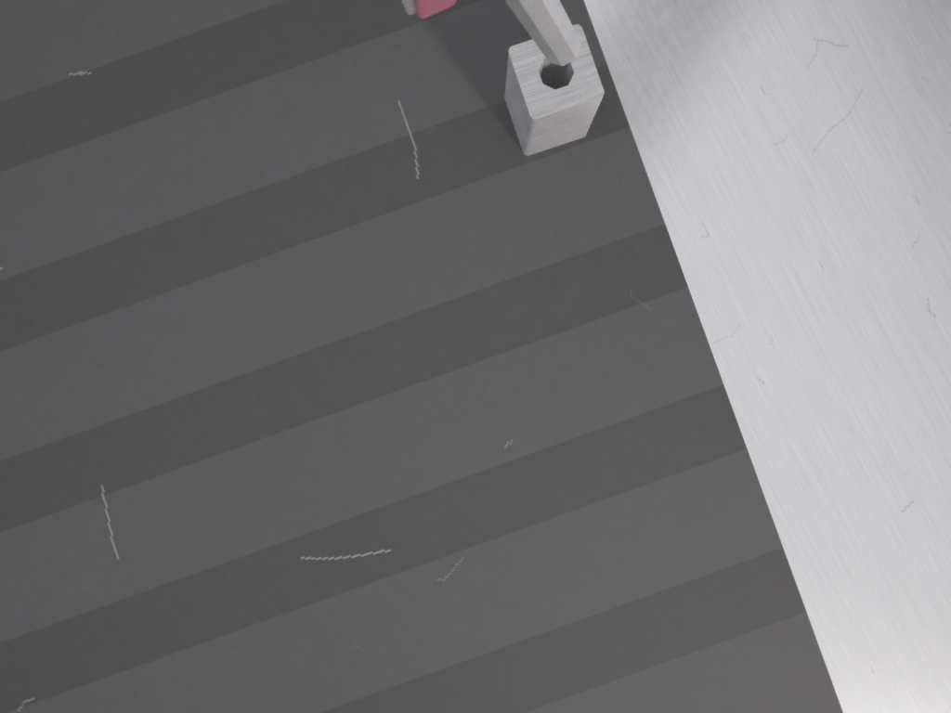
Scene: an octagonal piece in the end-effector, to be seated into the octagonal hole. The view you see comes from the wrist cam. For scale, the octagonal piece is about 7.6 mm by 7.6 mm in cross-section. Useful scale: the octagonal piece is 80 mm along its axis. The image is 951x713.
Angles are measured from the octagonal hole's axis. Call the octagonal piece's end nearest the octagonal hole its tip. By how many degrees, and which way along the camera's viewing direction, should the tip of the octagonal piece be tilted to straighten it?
10° toward the camera
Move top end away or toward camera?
away
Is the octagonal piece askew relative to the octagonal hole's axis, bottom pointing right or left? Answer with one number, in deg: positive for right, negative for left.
14
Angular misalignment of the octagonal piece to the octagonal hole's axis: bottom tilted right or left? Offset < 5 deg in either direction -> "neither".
right
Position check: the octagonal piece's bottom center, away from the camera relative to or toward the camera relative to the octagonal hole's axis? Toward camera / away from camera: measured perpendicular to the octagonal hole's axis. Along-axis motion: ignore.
toward
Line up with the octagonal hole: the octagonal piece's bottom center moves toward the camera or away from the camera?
away
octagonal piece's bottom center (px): [562, 46]
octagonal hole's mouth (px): [556, 71]
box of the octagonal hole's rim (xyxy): [539, 54, 573, 89]
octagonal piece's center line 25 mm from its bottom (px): [537, 6]
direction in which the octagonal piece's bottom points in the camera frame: [0.28, -0.08, 0.96]
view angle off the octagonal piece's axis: 19 deg
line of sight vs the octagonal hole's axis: 22 deg
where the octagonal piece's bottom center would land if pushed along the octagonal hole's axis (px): [553, 84]
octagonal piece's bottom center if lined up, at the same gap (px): [566, 32]
